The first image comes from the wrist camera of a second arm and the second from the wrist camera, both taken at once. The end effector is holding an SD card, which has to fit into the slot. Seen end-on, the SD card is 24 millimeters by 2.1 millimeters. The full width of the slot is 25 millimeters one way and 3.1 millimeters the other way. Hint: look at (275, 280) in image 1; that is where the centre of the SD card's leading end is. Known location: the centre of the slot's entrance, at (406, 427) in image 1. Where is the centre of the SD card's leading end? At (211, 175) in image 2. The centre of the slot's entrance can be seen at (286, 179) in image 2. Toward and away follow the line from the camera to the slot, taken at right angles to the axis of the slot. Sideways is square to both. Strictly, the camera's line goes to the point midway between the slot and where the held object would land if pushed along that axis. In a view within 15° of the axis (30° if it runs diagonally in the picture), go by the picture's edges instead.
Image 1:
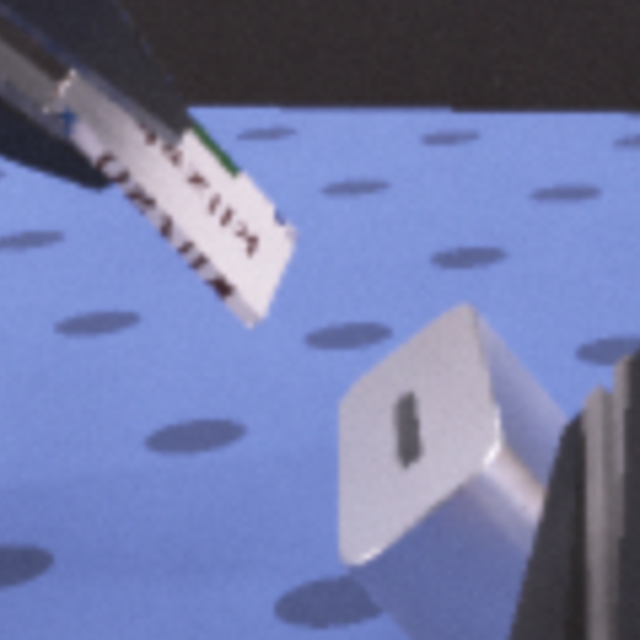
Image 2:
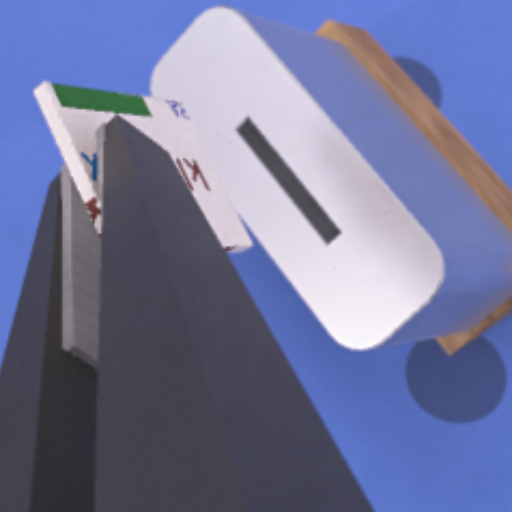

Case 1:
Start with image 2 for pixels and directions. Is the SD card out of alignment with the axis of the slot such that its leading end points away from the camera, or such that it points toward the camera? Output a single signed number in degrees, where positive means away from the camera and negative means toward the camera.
0
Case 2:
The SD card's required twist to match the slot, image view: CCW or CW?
CCW
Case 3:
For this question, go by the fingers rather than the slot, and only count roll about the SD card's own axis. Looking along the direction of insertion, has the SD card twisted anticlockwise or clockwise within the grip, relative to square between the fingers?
clockwise
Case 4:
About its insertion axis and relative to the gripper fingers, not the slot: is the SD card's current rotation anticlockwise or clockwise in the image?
clockwise
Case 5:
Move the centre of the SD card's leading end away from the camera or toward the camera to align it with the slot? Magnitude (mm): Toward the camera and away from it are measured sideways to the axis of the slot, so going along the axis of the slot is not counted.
0.3 mm away
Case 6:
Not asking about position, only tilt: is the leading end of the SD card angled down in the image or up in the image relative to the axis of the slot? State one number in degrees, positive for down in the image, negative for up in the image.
-1
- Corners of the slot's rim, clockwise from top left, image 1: (393, 402), (413, 386), (421, 456), (399, 472)
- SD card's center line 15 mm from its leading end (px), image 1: (185, 181)
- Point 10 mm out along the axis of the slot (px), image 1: (351, 365)
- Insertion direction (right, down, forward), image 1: [0.59, 0.73, 0.34]
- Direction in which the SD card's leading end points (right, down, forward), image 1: [0.59, 0.72, 0.36]
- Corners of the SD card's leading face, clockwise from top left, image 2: (171, 108), (181, 101), (253, 244), (242, 252)
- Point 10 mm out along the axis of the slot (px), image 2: (255, 176)
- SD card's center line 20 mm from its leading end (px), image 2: (131, 171)
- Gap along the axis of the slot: 23.4 mm
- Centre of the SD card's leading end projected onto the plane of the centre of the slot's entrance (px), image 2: (287, 181)
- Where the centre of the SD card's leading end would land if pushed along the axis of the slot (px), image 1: (406, 429)
